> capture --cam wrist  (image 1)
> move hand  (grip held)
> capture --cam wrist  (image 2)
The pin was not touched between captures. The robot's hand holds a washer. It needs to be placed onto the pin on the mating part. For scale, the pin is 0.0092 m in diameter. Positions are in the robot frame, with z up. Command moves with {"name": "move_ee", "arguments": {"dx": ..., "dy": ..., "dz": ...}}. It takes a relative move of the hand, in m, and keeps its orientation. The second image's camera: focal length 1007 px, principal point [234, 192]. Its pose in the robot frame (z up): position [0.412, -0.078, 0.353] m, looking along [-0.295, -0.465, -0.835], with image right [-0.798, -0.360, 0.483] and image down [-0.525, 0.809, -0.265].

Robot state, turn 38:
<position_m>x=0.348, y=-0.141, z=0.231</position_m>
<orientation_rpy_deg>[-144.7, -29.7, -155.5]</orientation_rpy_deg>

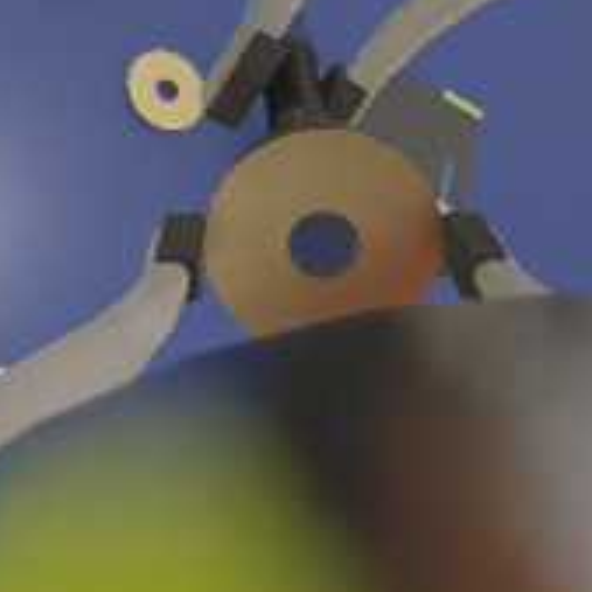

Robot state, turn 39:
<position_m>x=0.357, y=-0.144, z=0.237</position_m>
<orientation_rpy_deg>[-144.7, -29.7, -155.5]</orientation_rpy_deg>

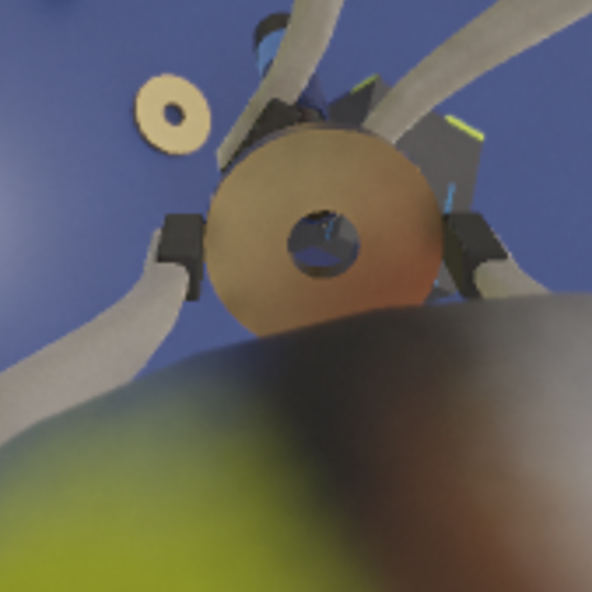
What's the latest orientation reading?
[-144.7, -29.7, -155.5]
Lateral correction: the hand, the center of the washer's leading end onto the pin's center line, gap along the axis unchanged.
{"name": "move_ee", "arguments": {"dx": 0.001, "dy": -0.001, "dz": 0.001}}
